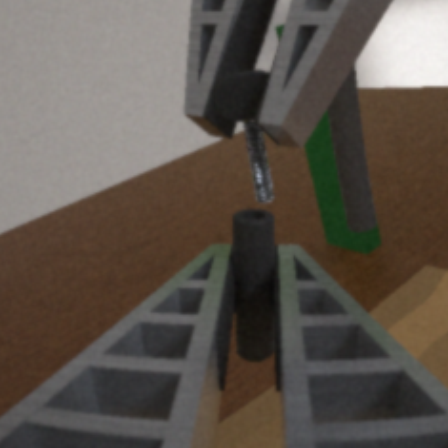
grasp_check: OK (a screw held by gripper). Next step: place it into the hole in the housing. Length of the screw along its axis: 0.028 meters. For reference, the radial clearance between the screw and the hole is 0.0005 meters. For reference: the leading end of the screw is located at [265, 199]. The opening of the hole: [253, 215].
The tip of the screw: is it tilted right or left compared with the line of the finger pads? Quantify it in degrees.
5° right
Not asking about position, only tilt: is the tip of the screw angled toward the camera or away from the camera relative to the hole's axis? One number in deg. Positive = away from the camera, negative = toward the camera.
7
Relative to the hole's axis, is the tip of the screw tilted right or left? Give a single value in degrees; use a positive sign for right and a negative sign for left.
9
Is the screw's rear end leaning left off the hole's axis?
Yes
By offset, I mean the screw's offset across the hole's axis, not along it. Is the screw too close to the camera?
No.
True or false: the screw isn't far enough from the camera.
False
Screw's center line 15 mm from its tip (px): [254, 134]
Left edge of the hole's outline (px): [241, 215]
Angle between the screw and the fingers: 44°
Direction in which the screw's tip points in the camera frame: [0.15, 0.94, 0.31]
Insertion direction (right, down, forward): [0.00, 0.98, 0.20]
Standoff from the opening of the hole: 1.8 mm
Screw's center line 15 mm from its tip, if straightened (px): [265, 131]
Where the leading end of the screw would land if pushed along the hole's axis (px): [265, 207]
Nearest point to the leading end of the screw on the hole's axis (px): [253, 207]
